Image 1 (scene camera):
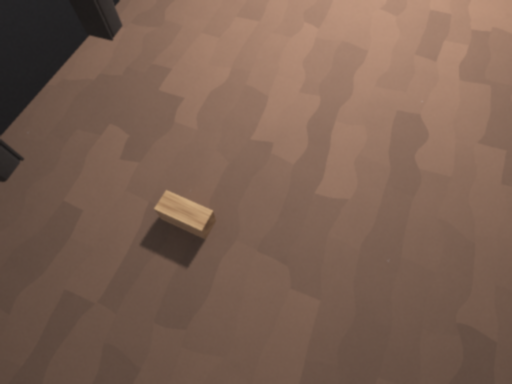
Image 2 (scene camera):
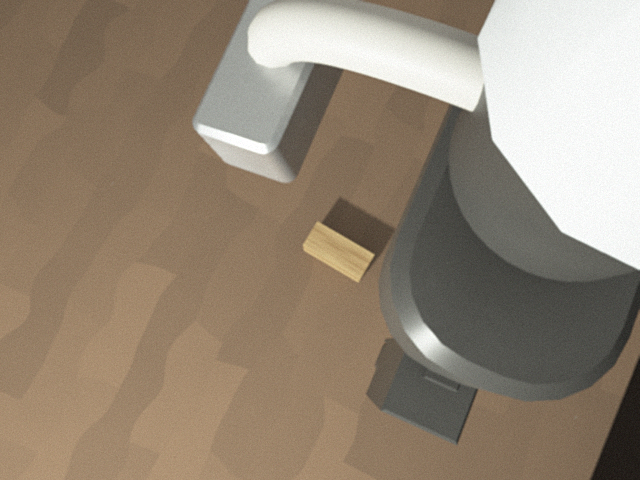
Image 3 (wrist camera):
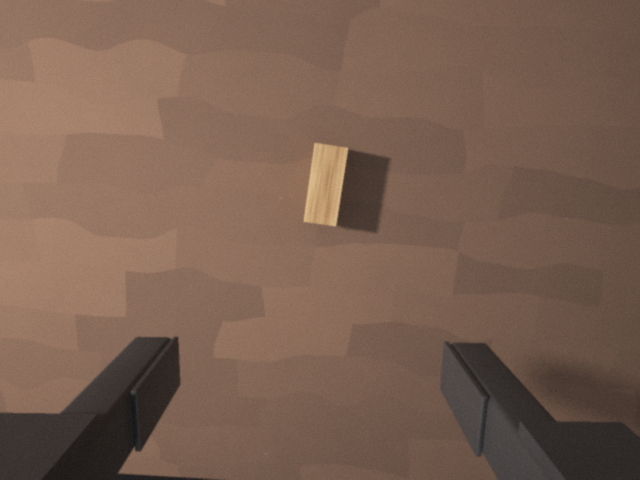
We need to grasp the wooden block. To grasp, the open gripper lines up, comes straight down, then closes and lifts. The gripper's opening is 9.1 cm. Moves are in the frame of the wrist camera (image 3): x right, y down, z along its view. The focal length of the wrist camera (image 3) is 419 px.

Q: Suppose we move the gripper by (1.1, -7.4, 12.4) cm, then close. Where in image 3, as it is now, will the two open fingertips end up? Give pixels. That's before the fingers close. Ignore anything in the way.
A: (261, 190) and (402, 193)

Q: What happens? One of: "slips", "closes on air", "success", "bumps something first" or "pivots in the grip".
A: success
